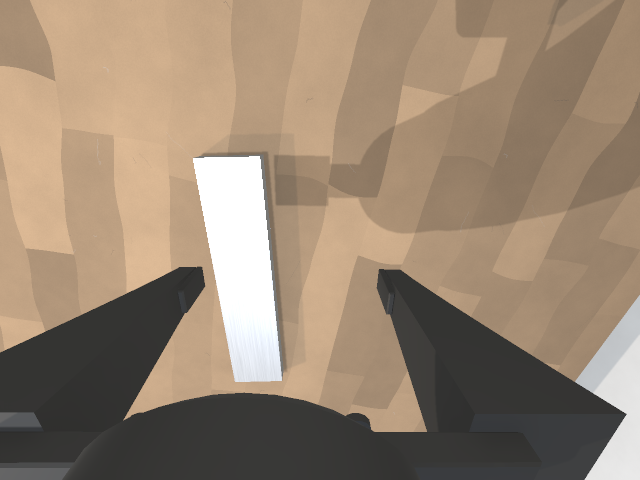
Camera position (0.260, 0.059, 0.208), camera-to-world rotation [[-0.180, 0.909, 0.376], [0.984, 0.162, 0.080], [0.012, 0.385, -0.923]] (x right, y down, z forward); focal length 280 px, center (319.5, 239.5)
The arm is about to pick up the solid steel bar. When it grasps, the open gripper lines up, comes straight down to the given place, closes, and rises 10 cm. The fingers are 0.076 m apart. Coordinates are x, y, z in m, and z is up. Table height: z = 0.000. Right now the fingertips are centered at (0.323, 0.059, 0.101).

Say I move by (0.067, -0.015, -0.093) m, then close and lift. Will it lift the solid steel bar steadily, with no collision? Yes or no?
No

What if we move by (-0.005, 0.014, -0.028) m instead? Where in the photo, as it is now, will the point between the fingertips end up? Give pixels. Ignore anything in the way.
(322, 245)

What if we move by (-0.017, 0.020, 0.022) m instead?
(351, 276)

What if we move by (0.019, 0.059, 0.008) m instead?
(413, 341)

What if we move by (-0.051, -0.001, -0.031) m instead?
(310, 150)

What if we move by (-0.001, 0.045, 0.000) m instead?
(390, 289)

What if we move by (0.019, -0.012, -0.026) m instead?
(268, 280)

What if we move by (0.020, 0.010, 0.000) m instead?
(306, 316)
